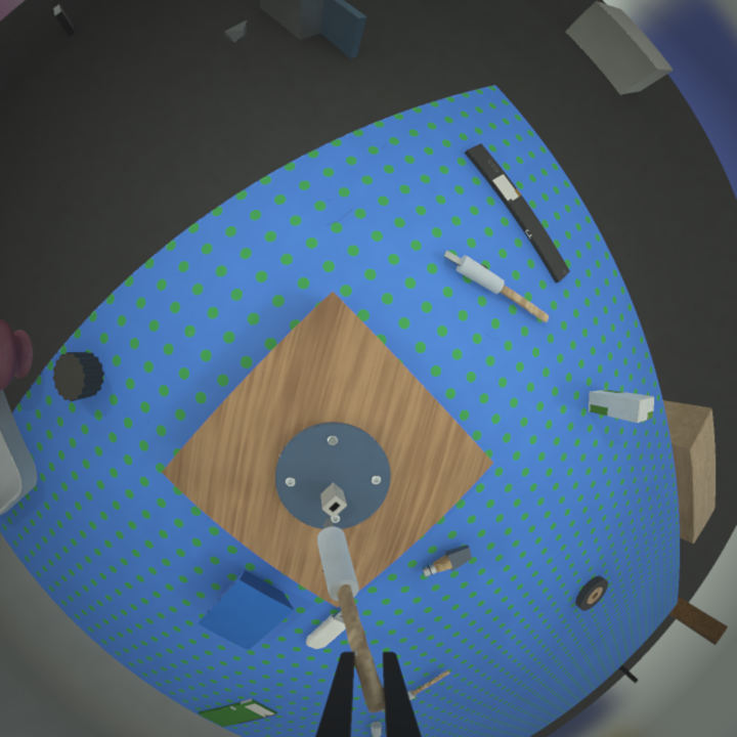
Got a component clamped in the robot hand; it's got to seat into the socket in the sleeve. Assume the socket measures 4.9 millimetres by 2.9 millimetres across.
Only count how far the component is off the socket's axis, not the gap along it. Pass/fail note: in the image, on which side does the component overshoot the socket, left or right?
Left
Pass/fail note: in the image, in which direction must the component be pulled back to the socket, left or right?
Right
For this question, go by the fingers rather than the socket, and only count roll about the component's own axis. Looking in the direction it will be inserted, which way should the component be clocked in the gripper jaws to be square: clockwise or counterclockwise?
Counterclockwise
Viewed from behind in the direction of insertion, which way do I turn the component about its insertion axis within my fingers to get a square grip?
Anticlockwise
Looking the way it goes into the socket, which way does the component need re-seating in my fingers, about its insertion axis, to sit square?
Counterclockwise
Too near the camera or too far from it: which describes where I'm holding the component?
Too far from it.
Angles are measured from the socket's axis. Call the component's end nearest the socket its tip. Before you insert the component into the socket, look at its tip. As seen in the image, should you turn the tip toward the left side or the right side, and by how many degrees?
The right side, 3 degrees
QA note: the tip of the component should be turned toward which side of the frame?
Right
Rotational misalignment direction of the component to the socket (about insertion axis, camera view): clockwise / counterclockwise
counterclockwise
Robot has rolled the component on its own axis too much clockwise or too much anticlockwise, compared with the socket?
anticlockwise
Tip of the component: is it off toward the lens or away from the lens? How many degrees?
Toward the lens, 5°
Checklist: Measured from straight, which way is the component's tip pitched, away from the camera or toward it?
The tip is pitched 5° toward the camera.
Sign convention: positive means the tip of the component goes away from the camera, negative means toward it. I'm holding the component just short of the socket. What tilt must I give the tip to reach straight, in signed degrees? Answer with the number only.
5
